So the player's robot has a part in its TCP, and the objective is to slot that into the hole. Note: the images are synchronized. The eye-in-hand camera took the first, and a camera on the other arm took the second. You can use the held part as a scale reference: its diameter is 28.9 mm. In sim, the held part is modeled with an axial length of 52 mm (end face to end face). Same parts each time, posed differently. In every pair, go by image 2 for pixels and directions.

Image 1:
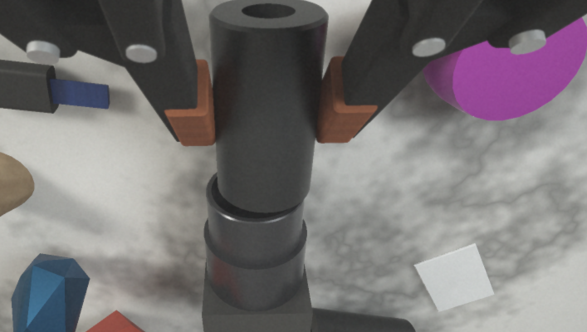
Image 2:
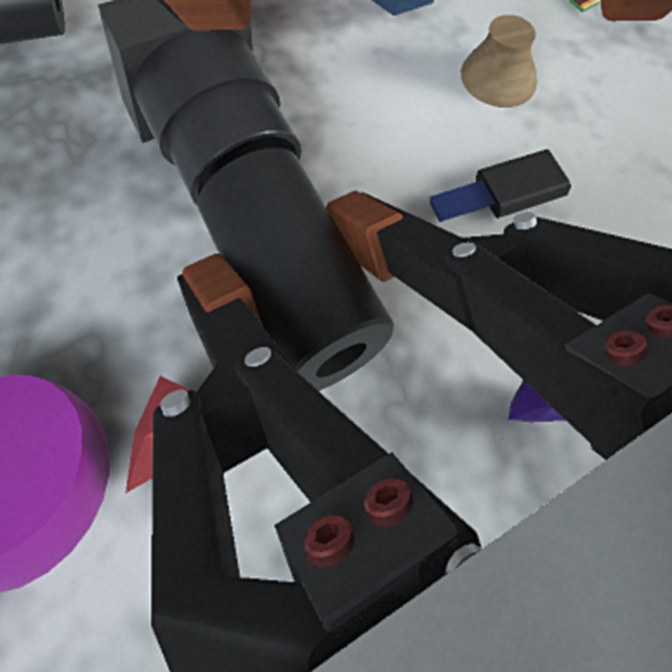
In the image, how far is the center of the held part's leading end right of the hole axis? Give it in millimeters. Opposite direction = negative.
-1
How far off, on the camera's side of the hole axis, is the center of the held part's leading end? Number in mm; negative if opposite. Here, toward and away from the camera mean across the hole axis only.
+5
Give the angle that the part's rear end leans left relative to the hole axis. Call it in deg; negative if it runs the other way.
+1
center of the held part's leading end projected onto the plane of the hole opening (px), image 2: [239, 166]
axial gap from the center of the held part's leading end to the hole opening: 7 mm

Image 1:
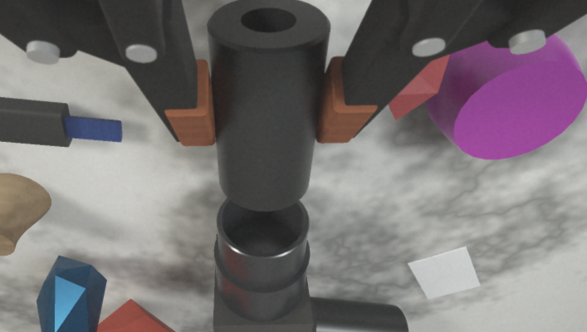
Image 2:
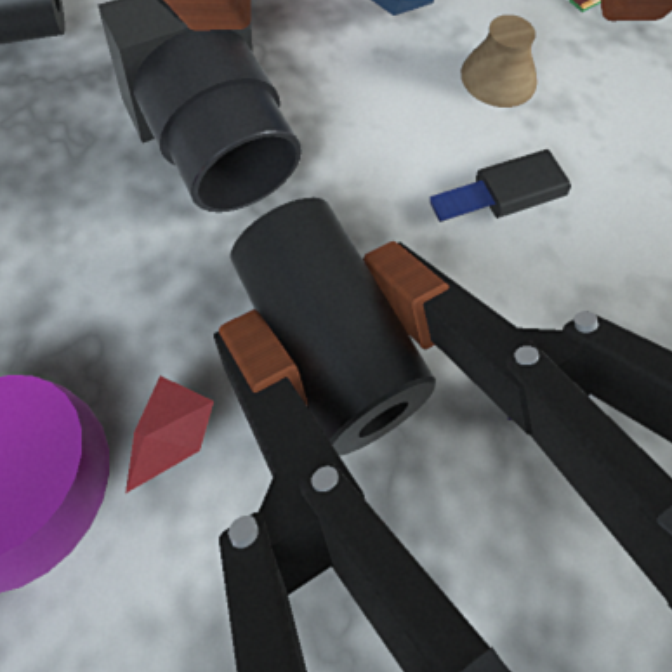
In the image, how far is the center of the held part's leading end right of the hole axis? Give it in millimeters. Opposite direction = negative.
0
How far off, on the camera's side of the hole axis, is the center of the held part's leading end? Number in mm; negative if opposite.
0
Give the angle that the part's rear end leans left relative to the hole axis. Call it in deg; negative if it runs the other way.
0
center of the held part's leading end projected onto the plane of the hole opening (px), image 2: [248, 173]
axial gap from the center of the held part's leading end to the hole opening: 21 mm
